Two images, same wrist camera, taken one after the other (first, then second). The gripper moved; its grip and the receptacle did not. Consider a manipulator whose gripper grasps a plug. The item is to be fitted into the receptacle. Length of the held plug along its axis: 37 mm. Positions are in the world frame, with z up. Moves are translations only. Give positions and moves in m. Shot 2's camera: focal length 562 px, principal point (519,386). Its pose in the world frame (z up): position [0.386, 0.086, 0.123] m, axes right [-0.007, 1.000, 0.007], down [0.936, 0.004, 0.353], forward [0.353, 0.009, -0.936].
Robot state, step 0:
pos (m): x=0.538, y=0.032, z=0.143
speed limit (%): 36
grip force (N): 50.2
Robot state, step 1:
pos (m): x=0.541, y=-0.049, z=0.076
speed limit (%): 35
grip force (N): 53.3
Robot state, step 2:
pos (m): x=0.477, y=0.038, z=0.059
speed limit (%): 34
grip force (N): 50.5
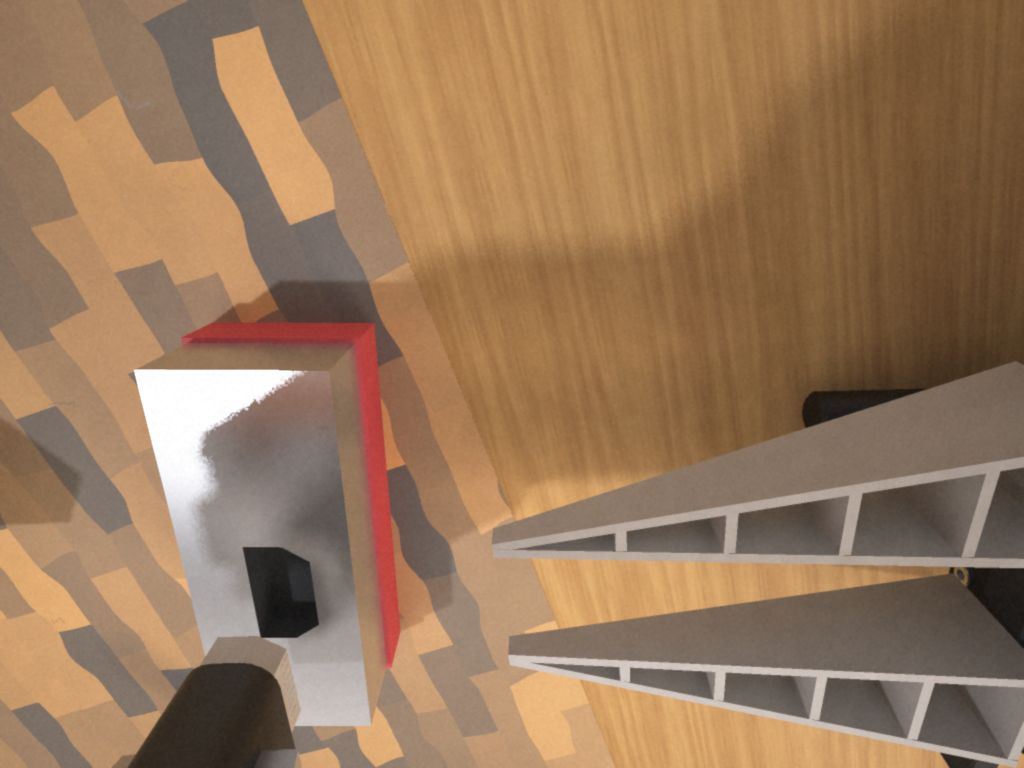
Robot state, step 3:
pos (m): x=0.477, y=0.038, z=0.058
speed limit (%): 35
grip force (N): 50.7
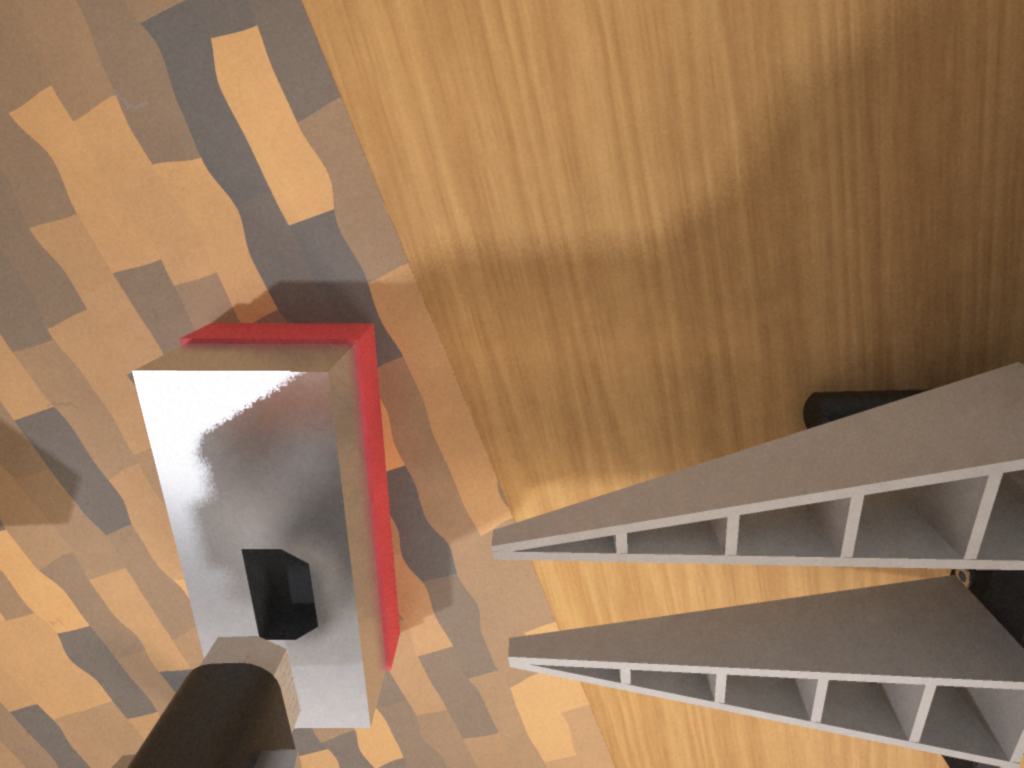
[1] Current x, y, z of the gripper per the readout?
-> x=0.477, y=0.038, z=0.058
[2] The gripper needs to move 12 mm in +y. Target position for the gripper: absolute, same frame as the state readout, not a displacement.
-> x=0.477, y=0.050, z=0.058
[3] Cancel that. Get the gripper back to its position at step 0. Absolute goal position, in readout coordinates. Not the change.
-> x=0.538, y=0.032, z=0.143
